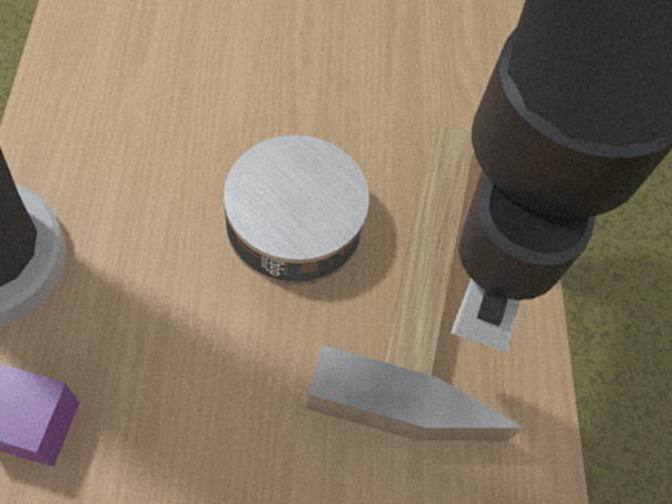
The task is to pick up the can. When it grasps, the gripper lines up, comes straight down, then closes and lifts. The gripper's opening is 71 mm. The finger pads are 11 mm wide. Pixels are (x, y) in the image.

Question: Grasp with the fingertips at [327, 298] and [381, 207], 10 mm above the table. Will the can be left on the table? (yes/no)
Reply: yes
